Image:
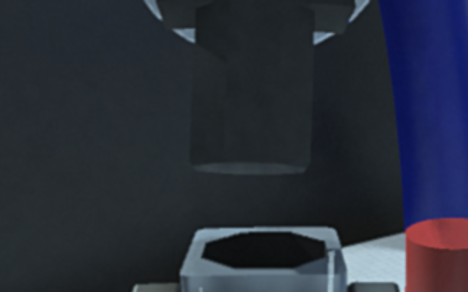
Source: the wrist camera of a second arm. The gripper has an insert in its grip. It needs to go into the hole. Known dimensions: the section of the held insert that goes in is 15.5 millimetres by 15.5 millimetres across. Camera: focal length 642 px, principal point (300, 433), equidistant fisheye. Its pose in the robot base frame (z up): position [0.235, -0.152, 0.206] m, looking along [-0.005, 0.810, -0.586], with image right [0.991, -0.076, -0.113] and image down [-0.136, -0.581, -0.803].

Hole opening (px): (265, 248)
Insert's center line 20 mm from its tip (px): (254, 28)
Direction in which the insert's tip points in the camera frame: [-0.03, 0.95, 0.30]

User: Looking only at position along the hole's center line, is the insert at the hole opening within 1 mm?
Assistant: No
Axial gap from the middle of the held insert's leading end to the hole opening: 11 mm
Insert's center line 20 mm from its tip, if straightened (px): (248, 20)
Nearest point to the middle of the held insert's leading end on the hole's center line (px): (264, 171)
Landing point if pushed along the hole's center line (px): (250, 244)

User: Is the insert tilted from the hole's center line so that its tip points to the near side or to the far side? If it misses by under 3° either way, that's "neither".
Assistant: Near side

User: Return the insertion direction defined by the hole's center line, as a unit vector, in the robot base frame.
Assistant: [-0.13, -0.02, -0.99]

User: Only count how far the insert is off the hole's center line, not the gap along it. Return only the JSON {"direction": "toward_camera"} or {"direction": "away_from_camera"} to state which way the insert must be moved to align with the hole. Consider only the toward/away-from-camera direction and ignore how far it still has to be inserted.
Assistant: {"direction": "toward_camera"}

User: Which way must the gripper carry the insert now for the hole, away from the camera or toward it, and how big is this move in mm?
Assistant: Toward the camera, 2 mm.

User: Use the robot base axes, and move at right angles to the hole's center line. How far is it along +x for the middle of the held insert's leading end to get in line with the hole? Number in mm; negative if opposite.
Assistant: +2

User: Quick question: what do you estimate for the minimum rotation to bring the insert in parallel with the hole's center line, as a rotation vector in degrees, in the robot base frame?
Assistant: [17, -2, -2]

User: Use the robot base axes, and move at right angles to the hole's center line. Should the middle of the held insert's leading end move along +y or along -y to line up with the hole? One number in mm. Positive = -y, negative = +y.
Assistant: +2

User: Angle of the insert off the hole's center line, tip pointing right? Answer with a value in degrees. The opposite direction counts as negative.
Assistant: -2
